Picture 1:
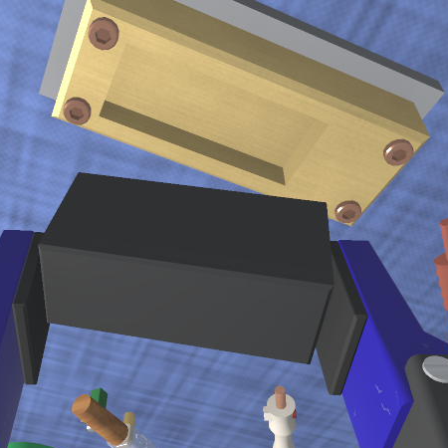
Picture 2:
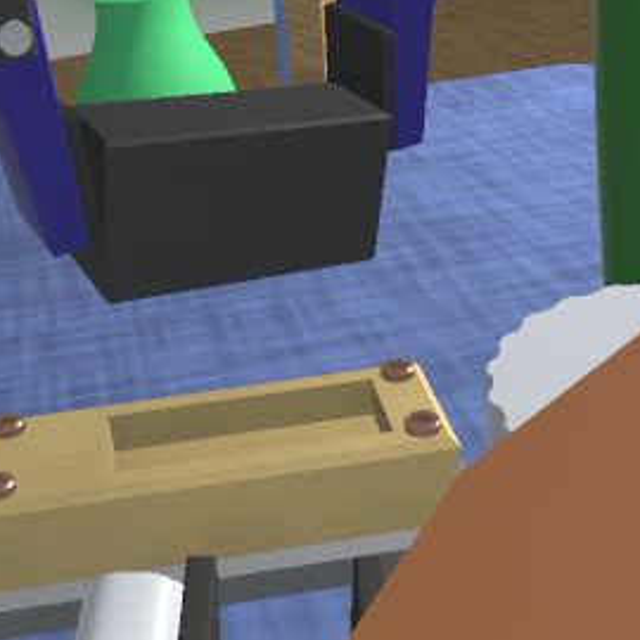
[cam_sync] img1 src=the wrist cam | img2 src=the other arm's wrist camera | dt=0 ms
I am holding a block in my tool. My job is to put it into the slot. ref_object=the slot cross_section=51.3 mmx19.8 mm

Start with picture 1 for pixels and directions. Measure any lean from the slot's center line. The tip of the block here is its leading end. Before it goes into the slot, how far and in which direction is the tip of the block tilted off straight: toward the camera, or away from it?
7° away from the camera
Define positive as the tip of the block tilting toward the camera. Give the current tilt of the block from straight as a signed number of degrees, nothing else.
-7
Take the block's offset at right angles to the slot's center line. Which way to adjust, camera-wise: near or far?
Near.
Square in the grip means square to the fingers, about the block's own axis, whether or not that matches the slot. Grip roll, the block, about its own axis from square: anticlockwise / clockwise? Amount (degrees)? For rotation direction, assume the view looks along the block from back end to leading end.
1 degree clockwise
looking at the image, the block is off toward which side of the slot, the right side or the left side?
the left side
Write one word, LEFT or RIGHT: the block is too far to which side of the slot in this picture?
LEFT
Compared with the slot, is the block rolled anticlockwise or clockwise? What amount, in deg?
20 degrees anticlockwise
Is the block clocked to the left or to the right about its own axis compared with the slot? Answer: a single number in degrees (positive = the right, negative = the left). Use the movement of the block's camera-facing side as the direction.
-20
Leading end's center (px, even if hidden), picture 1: (195, 223)
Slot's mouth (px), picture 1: (212, 120)
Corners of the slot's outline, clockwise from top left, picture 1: (126, 42), (329, 124), (285, 185), (98, 116)
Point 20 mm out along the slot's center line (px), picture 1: (213, 169)
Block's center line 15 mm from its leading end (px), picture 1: (186, 266)
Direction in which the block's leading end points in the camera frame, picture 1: [0.19, -0.61, 0.77]
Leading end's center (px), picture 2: (225, 259)
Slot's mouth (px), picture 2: (245, 423)
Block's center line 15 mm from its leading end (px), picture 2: (228, 180)
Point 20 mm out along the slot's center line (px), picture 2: (233, 327)
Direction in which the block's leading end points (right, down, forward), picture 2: [-0.07, 0.84, 0.53]
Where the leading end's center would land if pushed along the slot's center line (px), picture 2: (243, 401)
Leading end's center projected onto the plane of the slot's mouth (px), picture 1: (197, 146)
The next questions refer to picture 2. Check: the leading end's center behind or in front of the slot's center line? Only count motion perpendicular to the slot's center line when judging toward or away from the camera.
Behind
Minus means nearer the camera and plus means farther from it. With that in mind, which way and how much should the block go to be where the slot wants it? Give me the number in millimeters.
-8.2 mm
